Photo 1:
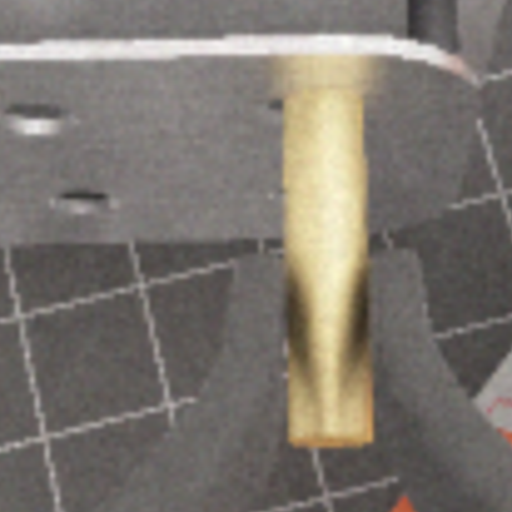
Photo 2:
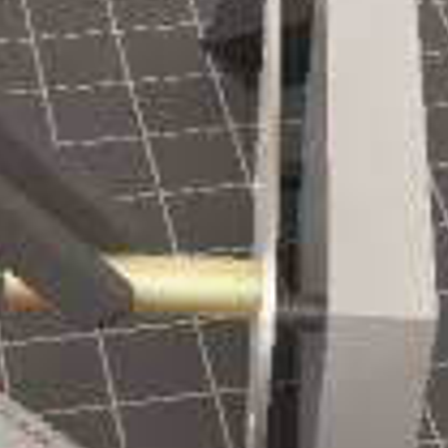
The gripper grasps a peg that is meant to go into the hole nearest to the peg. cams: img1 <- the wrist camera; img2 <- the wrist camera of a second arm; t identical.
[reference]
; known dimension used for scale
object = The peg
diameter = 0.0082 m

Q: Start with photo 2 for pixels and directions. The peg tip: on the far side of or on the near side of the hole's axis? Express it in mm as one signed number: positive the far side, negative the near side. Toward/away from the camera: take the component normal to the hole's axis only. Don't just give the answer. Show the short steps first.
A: Photo 2: tip at [259, 289], hole at [259, 290]
Photo 1: tip at [322, 103], hole at [299, 112]
Let g be the gap along the axis, d the offset away from photo 2's camera, and s the offset downward in photo 2
s ≈ -0.1 mm
In photo 2 it looks 0.1 mm out along the axis: 1.0 g + 0.02 d = 0.1
In photo 1 it looks 2.4 mm across the axis (right is positive): -0.7 d + 0.71 s = 2.4
Solving: g = 0.2 mm, d = -3.5 mm
Final answer: -3.5
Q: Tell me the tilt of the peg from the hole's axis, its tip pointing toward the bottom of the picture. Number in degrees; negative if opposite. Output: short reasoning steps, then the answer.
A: Tip at [259, 289]
30 mm back along its center line: [44, 279]
If it were straight, that would be at [44, 279]
The difference has a component of 0.0 px toward the top of the picture
At about 7.1 px/mm, that's 0.0 / 7.1 = 0.0 mm
Its rear end leans asin(0.0 / 30) = 0° that way
Final answer: 0
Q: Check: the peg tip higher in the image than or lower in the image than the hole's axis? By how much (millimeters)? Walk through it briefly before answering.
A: Tip at [259, 289], hole at [259, 290]
Gap along the axis ≈ 0.1 mm
Pushed straight in, it lands at [260, 289]
Its miss has a component of 0.9 px toward the top of the picture
Scale that way ≈ 7.05 px/mm
Offset = 0.9 / 7.05 = 0.1 mm
Final answer: 0.1 mm higher
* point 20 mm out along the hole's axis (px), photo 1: [303, 296]
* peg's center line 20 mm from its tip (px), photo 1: [327, 291]
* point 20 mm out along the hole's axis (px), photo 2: [118, 283]
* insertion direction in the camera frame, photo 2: [1.00, 0.05, 0.01]
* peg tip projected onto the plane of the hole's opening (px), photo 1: [322, 102]
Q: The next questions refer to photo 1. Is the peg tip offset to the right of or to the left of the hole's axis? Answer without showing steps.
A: right
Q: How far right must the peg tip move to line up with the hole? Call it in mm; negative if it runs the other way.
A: -2.4
